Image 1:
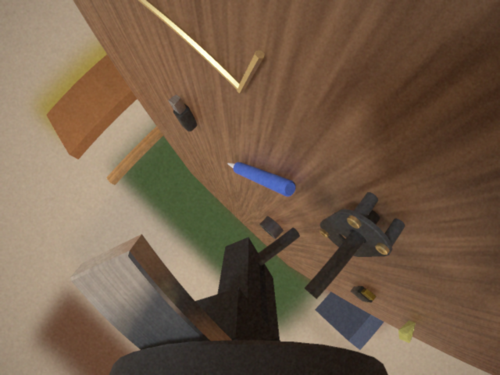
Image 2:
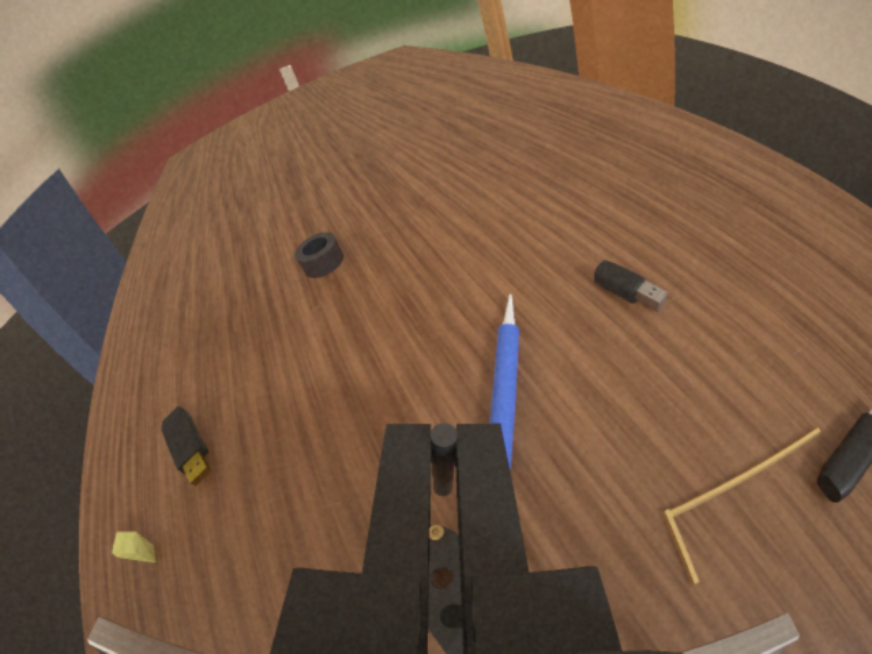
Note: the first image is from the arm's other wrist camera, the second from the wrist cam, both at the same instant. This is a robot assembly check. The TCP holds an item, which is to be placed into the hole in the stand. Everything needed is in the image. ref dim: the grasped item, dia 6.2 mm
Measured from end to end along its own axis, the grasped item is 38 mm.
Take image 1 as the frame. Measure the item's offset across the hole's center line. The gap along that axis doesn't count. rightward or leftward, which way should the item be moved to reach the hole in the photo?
rightward

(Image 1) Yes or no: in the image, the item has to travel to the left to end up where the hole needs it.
No

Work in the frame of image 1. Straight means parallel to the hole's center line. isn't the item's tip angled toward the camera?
no

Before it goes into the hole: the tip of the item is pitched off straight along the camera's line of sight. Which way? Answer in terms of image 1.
Away from the lens

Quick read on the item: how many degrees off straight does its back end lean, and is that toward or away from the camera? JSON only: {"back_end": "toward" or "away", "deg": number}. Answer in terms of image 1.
{"back_end": "toward", "deg": 10}

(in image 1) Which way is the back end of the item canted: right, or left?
It's canted left.

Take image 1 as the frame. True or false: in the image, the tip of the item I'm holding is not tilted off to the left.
True

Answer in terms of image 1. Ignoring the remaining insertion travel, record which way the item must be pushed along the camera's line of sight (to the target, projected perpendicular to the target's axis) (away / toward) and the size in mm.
Toward, 19.4 mm

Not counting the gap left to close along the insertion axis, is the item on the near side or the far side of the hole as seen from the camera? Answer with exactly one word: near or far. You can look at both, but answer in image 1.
far

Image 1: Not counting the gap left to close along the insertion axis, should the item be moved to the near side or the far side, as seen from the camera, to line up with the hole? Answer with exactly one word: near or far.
near
